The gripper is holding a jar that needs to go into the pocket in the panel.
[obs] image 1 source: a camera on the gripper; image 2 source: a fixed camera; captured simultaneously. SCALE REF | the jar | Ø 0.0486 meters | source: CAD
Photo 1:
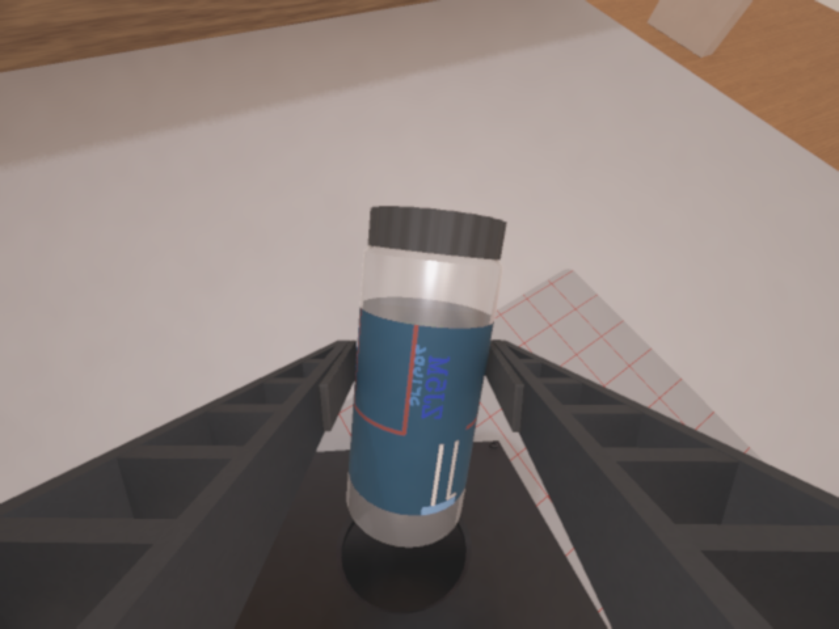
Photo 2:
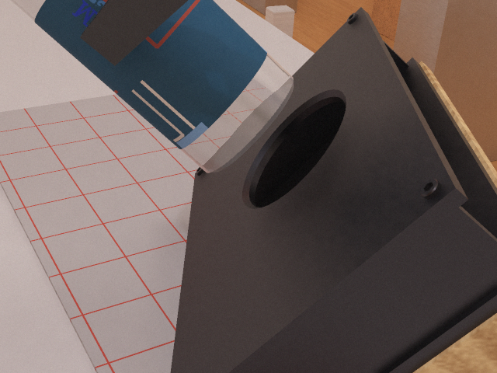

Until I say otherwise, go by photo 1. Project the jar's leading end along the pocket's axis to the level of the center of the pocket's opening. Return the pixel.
(404, 529)
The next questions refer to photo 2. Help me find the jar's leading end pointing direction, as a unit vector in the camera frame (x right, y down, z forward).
[0.73, 0.64, 0.25]
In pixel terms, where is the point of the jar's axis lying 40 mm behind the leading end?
(172, 54)
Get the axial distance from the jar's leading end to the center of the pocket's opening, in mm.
17 mm
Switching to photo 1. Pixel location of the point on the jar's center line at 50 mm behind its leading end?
(417, 391)
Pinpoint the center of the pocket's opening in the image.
(404, 538)
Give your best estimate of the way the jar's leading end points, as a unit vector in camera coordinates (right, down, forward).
[-0.11, 0.97, 0.24]
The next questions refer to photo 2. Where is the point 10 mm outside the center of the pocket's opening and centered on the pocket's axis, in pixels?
(272, 132)
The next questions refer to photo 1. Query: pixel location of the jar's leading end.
(404, 497)
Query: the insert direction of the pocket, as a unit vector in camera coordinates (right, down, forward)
[0.01, 0.97, 0.24]
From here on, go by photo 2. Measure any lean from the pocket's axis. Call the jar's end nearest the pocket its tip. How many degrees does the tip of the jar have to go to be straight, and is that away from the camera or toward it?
6°, away from the camera
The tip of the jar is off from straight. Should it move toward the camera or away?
away
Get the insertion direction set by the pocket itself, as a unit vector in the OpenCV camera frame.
[0.74, 0.58, 0.34]
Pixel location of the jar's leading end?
(252, 127)
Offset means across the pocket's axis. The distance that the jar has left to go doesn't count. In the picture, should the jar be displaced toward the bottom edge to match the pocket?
No
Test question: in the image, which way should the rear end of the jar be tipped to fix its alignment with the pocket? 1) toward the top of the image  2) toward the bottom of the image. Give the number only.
2
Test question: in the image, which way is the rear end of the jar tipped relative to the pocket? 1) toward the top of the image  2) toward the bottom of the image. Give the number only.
1
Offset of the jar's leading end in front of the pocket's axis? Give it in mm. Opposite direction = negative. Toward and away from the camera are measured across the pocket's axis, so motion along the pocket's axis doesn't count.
-2
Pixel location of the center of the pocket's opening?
(291, 147)
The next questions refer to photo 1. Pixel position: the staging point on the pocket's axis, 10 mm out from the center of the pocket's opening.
(403, 519)
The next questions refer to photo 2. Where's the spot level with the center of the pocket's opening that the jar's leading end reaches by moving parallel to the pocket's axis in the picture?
(284, 154)
